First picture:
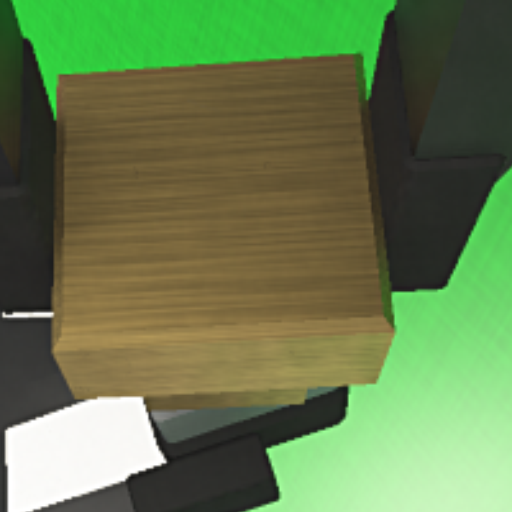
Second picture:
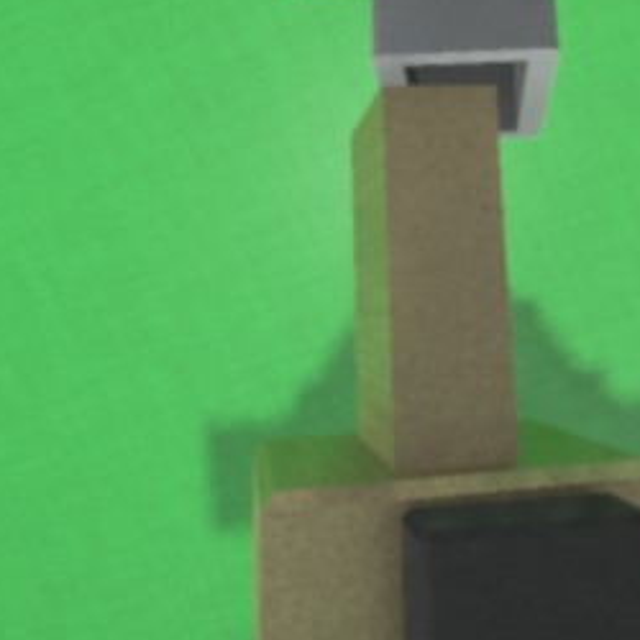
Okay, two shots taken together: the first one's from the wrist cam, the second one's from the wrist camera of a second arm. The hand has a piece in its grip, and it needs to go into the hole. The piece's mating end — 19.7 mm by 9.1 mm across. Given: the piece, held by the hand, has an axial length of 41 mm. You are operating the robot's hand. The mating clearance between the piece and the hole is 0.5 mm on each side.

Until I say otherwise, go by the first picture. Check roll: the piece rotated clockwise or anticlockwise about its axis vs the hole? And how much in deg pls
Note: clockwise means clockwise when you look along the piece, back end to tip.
Clockwise, 15°
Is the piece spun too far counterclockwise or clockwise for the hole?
Clockwise
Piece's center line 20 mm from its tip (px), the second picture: (425,349)
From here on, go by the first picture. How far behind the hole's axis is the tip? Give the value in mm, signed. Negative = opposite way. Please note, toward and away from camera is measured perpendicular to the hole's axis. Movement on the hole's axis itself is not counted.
-4.7
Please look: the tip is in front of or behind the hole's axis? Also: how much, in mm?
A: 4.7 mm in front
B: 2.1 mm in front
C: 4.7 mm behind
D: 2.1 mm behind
A
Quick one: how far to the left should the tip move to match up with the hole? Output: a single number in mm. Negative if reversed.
-1.9
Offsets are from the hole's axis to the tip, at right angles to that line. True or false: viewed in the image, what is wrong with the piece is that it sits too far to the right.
False
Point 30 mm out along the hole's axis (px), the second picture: (481,458)
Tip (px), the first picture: (224,374)
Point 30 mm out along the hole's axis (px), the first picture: (202,225)
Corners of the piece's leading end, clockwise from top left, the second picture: (381,85), (496,86), (441,134), (350,135)
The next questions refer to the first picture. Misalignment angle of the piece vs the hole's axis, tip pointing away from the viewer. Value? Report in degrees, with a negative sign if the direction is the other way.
-1
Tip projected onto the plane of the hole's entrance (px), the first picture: (225,378)
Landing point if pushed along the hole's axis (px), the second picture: (415,97)
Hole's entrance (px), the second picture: (467,102)
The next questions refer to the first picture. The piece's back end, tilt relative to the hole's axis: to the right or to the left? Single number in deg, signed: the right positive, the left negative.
5
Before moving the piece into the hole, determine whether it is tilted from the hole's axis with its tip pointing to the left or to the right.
Left
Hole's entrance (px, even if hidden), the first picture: (230,342)
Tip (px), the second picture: (415,113)
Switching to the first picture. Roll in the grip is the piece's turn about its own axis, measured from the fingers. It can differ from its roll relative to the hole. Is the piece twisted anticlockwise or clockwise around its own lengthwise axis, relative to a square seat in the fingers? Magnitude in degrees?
0°
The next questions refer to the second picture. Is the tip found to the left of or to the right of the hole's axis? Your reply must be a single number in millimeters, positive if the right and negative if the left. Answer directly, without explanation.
-4.6
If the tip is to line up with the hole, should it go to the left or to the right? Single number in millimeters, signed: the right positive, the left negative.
4.6
